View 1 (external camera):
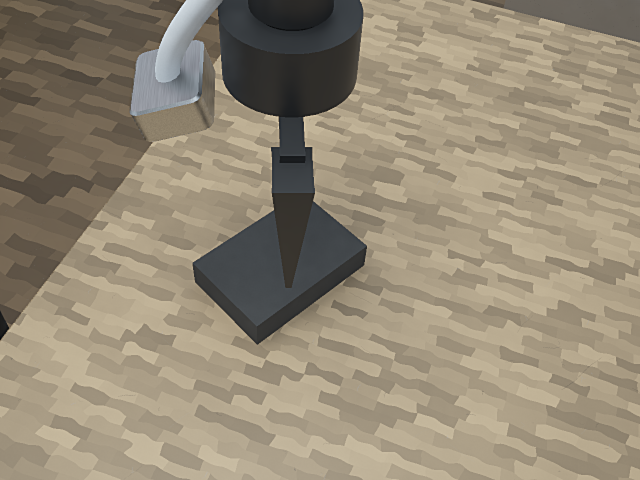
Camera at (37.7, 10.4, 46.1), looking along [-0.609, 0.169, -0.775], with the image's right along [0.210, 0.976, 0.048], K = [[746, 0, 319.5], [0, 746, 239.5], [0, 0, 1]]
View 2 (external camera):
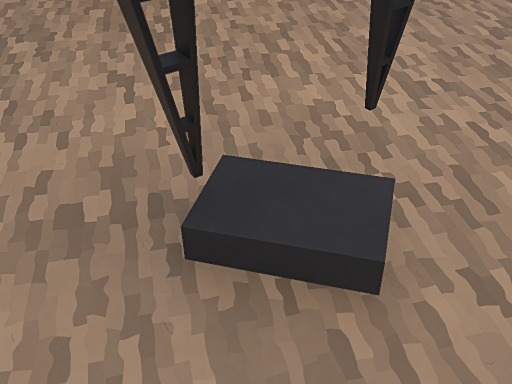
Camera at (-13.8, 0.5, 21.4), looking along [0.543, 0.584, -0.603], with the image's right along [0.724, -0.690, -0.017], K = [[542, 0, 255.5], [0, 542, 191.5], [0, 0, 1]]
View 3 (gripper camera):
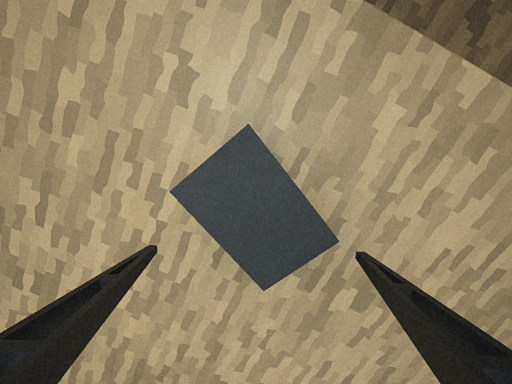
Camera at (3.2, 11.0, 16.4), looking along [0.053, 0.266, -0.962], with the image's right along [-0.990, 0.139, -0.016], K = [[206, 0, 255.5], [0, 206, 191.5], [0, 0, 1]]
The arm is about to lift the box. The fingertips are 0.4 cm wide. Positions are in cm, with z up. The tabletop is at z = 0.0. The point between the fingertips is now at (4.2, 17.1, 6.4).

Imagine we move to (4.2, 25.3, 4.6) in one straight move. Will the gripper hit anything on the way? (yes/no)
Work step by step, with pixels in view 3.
Path of the gripper's tip: (256, 251) to (271, 334)
Height above the table: 6.4 cm to 4.6 cm
Nothing is in the way.
Answer: no

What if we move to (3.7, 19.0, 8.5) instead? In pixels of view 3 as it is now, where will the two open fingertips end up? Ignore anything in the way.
(158, 304) and (387, 312)

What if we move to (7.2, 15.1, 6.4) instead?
(93, 221) and (297, 227)

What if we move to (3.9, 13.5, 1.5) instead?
(180, 169) and (329, 173)
